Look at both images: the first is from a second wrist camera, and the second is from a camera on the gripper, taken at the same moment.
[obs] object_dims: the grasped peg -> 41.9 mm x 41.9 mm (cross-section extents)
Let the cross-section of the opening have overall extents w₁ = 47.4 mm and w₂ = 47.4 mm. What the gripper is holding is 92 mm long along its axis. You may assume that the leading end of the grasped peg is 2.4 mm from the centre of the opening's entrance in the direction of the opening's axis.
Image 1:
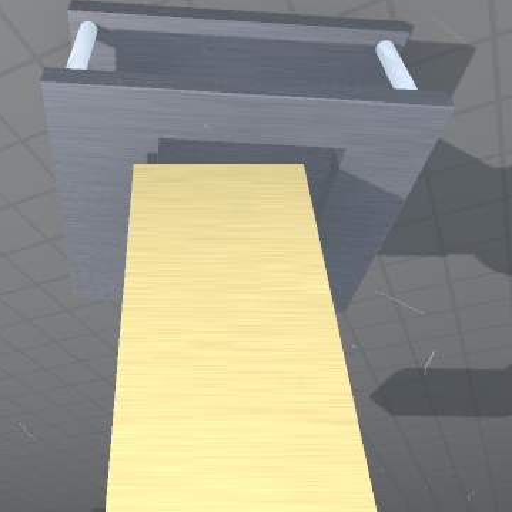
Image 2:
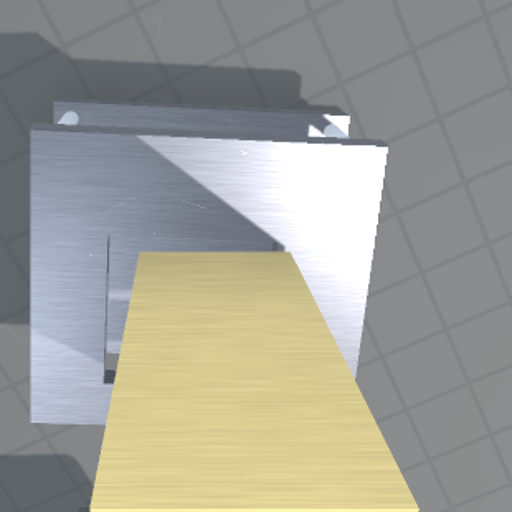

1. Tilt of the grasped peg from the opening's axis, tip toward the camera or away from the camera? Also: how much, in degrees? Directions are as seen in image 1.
toward, 5 degrees

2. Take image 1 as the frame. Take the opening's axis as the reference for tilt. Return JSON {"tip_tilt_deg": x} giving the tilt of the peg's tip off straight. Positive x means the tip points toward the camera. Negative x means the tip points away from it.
{"tip_tilt_deg": 5}

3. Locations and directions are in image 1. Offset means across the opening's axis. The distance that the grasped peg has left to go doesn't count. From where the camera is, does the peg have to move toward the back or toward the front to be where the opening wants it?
back

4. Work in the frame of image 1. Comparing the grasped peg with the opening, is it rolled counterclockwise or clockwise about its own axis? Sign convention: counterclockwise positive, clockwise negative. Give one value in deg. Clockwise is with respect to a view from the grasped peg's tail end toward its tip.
3

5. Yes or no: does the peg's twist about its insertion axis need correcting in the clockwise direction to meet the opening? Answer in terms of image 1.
Yes

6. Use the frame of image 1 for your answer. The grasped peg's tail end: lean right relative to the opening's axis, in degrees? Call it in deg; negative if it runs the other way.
1

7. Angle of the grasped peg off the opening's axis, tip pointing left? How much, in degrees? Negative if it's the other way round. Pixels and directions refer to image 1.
1
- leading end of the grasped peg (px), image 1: (214, 210)
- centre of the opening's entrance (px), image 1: (239, 206)
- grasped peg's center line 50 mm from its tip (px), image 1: (224, 399)
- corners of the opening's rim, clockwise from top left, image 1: (158, 137), (346, 148), (304, 260), (154, 252)
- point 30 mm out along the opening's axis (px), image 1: (246, 299)
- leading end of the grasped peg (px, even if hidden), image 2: (214, 321)
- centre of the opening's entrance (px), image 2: (188, 314)
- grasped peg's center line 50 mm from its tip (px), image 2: (227, 441)
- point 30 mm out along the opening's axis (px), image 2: (192, 384)
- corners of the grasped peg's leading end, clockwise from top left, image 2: (144, 254), (285, 254), (282, 385), (145, 385)
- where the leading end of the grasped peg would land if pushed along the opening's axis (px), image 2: (213, 316)
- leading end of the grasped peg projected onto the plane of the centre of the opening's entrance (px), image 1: (214, 204)
